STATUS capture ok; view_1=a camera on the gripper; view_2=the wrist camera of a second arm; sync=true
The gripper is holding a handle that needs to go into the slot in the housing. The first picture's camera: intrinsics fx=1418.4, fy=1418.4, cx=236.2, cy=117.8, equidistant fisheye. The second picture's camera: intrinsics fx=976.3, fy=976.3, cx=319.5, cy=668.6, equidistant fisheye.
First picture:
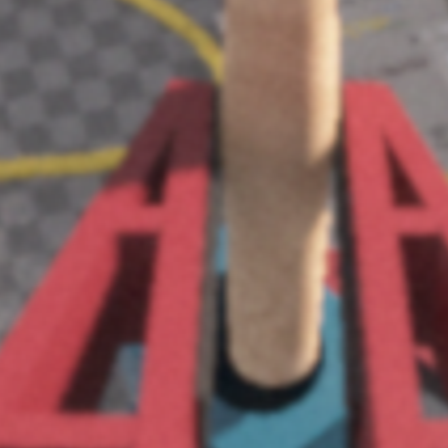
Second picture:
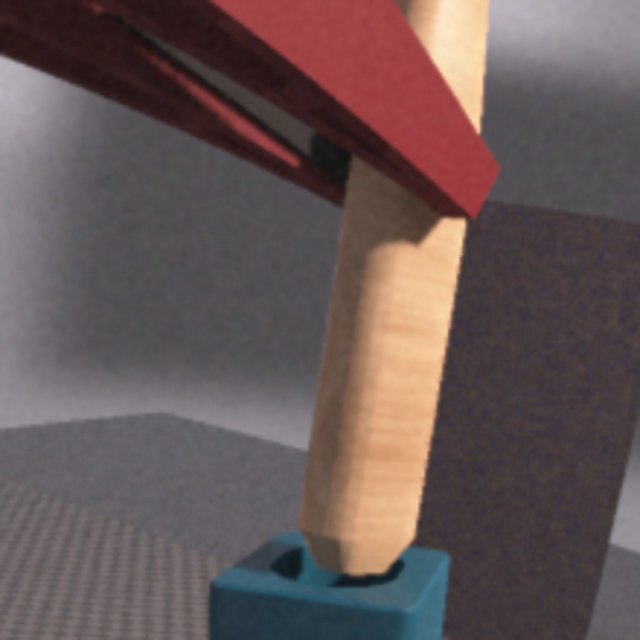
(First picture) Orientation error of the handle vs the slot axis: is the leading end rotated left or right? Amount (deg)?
2° left

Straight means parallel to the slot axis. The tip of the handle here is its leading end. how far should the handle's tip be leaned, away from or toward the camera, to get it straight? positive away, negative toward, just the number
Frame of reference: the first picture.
+5°

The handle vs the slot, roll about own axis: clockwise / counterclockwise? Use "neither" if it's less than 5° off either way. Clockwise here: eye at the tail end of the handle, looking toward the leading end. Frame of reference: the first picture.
clockwise

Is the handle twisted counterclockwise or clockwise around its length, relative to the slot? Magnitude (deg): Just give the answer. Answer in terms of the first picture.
40° clockwise
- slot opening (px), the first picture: (249, 341)
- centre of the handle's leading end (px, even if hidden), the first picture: (272, 342)
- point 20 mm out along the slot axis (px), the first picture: (242, 269)
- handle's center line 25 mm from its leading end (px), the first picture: (275, 229)
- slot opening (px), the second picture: (339, 564)
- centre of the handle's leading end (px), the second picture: (350, 566)
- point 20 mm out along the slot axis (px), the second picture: (351, 384)
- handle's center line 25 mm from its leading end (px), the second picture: (386, 336)
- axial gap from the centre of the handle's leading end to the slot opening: 0.5 mm
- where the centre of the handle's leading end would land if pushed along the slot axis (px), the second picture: (350, 571)
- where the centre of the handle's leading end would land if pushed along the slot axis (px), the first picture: (273, 344)

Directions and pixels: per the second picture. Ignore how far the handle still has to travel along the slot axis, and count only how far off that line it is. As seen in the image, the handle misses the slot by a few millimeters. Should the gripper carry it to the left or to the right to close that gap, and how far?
To the left, 1.3 mm
